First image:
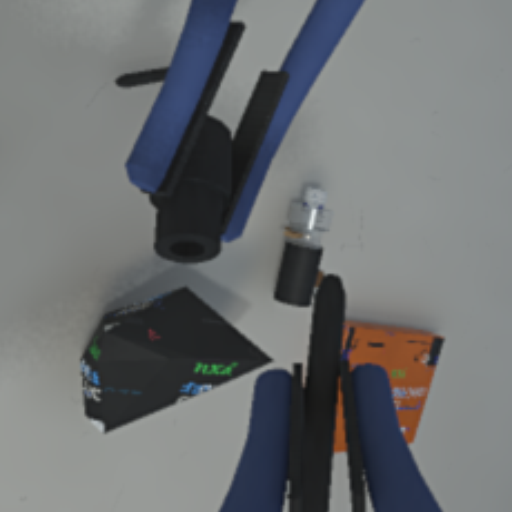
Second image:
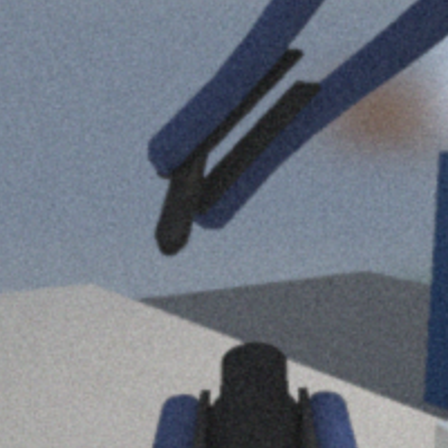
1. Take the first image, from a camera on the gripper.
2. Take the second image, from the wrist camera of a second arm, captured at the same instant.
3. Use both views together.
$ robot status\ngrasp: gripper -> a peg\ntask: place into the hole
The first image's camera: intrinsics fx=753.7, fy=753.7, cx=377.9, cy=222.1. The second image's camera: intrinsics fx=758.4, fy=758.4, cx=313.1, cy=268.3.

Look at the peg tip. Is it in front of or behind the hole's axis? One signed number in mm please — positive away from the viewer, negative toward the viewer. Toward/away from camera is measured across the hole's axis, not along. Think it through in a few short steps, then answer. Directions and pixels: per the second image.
The second image: leading end at [168, 248], hole at [254, 364]
The first image: leading end at [332, 277], hole at [187, 249]
Let g be the gap along the axis, d the offset away from the second image's camera, and s the offset to the right in the second image
s ≈ -14.3 mm
In the second image it looks 17.9 mm out along the axis: 0.76 g - 0.65 d - 0.05 s = 17.9
In the first image it looks 4.0 mm out along the axis: 0.89 g + 0.31 d - 0.34 s = 4.0
Solving: g = 5.9 mm, d = -19.6 mm
Answer: -19.6
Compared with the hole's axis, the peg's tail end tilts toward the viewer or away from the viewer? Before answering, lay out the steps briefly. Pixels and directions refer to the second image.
Leading end at [168, 248]
20 mm back along its center line: [185, 184]
If it were straight, that would be at [177, 172]
The difference has a component of 10.7 px away from the viewer
At about 4.72 px/mm, that's 10.7 / 4.72 = 2.3 mm
Its tail end leans asin(2.3 / 20) = 7° that way, so its leading end points toward the viewer
Answer: away
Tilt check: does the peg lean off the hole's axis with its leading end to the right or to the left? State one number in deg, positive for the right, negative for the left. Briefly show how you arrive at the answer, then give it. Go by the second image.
Leading end at [168, 248]
20 mm back along its center line: [185, 184]
If it were straight, that would be at [177, 172]
The difference has a component of 8.4 px to the right
At about 5.85 px/mm, that's 8.4 / 5.85 = 1.4 mm
Its tail end leans asin(1.4 / 20) = 4° that way, so its leading end points to the left
Answer: -4
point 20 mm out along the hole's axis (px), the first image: [182, 362]
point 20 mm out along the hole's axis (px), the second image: [253, 282]
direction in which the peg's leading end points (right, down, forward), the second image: [0.01, 0.58, -0.82]
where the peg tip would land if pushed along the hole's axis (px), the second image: [165, 274]
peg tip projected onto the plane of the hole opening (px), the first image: [330, 247]
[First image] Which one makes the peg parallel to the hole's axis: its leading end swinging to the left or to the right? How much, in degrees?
left, 8 deg
